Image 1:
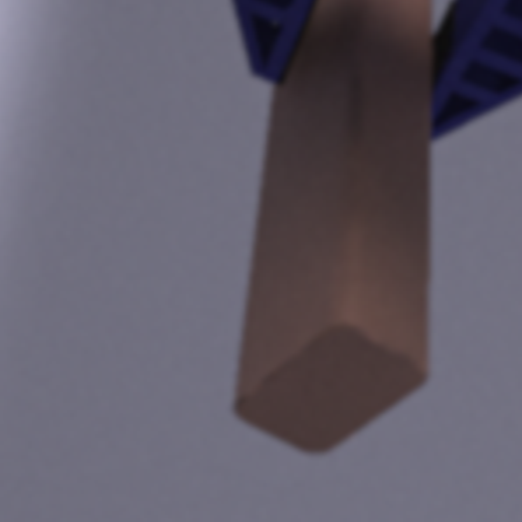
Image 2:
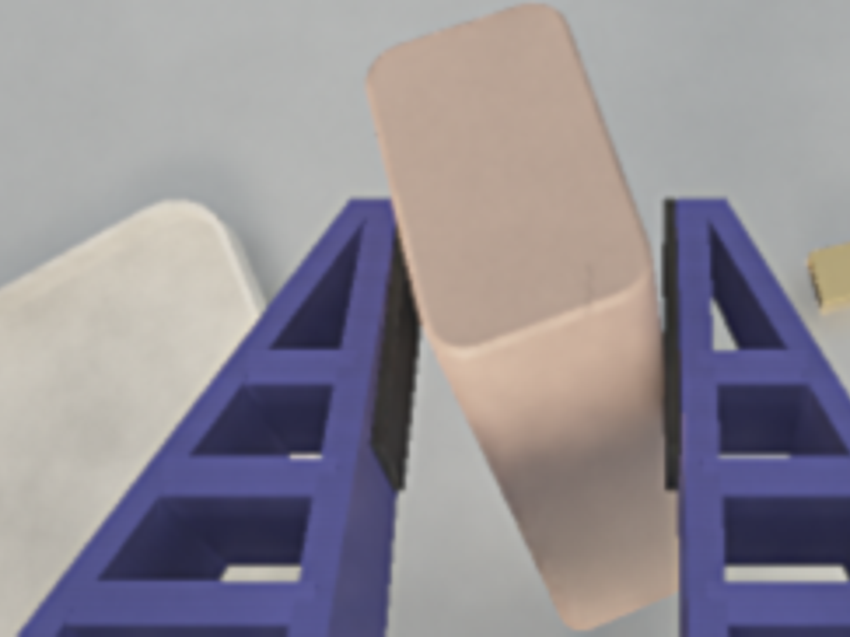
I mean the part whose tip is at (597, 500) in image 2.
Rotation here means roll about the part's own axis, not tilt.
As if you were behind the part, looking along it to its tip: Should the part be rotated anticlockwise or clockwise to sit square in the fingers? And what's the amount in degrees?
clockwise, 19°
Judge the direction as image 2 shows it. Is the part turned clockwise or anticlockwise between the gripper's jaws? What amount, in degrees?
anticlockwise, 19°
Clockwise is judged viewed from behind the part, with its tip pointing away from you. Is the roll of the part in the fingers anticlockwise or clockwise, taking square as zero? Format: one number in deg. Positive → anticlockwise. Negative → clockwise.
19
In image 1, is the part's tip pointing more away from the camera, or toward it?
toward
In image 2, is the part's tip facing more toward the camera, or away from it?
away
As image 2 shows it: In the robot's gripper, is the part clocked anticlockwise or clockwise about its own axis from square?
anticlockwise
